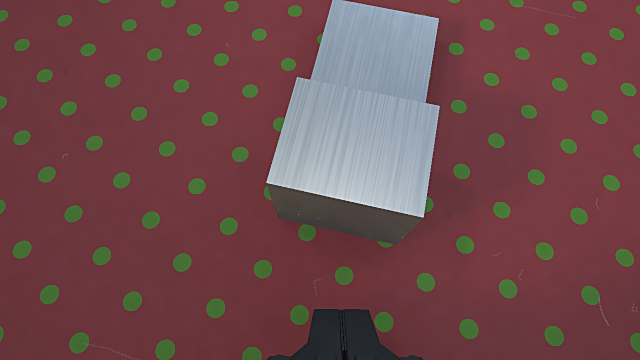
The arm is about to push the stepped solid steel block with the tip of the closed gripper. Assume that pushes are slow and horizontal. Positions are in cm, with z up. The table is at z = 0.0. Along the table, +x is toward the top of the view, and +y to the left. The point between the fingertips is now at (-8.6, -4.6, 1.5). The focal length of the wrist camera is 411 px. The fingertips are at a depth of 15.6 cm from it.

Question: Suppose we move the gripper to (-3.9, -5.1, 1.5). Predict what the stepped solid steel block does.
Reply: It slides along with almost no turn.

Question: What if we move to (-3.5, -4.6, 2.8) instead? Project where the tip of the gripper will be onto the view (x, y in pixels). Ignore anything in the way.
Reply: (340, 185)

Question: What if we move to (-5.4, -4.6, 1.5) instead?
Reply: (339, 240)

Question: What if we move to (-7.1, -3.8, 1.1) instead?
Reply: (319, 285)

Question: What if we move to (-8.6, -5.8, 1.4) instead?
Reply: (371, 325)

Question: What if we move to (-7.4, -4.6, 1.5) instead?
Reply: (340, 291)

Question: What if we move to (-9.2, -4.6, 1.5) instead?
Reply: (340, 341)
